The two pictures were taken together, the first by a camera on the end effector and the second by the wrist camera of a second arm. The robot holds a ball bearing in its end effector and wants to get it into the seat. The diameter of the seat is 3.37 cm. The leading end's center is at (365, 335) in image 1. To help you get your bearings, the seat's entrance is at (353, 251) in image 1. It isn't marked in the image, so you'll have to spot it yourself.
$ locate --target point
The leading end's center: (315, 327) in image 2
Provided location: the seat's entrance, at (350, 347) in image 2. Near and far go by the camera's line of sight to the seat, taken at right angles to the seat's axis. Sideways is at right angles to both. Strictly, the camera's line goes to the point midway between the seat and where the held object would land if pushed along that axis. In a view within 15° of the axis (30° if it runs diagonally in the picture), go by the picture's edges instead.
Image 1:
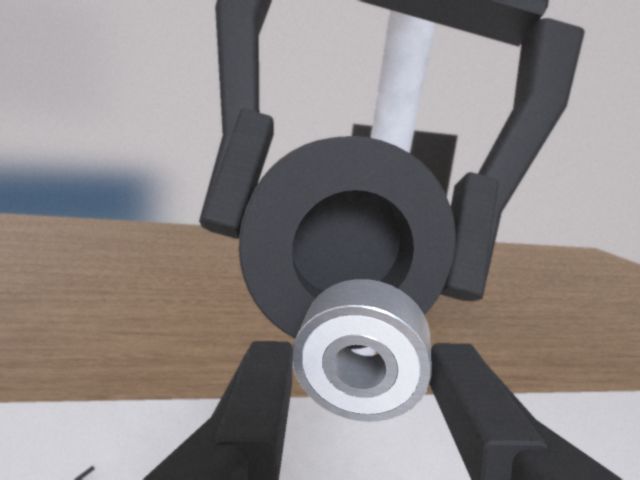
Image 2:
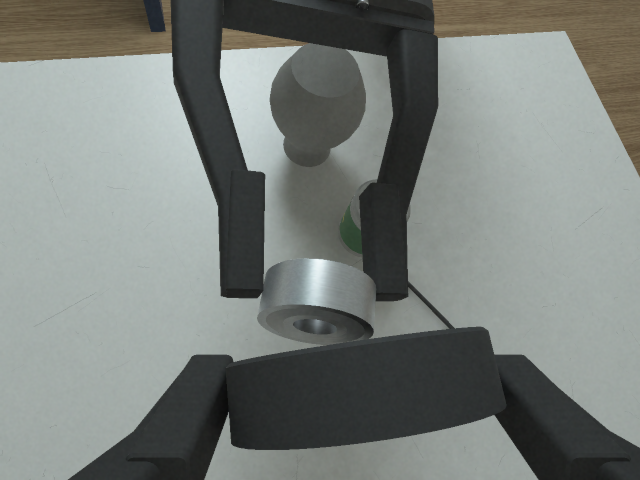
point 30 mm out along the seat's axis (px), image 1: (379, 286)
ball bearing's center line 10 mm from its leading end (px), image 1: (361, 358)
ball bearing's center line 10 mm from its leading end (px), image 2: (319, 294)
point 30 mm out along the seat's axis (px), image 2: (332, 228)
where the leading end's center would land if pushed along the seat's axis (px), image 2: (318, 355)
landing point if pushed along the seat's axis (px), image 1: (359, 324)
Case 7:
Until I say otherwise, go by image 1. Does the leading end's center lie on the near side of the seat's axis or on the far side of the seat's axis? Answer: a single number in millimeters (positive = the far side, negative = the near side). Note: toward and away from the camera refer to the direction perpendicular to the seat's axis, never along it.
19.3
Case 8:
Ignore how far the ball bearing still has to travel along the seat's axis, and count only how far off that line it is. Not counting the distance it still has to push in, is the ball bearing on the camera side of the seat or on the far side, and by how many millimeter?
On the far side, 19.3 mm.
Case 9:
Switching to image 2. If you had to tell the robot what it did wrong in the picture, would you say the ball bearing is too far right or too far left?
I'd say it's too far left.
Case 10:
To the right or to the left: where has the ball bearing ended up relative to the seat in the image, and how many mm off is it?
To the left, 8.3 mm
